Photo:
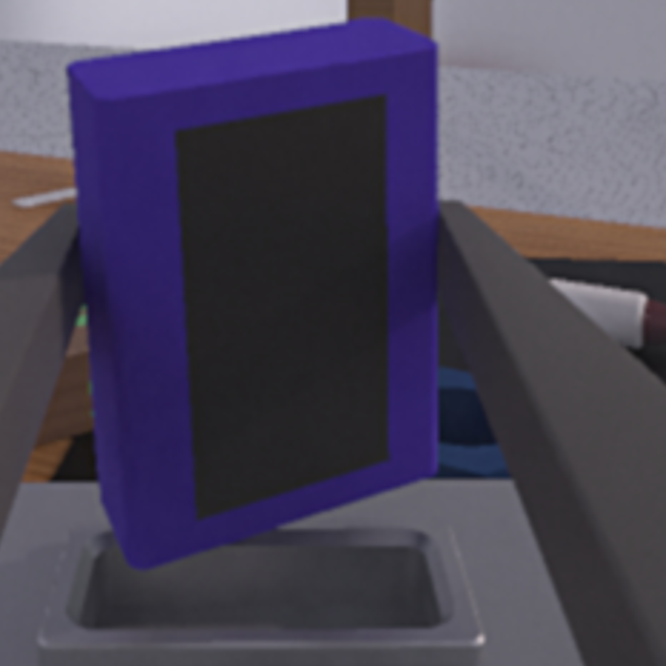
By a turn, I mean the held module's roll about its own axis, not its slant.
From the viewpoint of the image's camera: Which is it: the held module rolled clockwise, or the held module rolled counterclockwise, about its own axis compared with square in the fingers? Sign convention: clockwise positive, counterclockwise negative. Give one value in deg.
-23
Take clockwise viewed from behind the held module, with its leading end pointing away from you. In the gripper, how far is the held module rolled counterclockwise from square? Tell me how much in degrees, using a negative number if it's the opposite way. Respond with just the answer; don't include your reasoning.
23
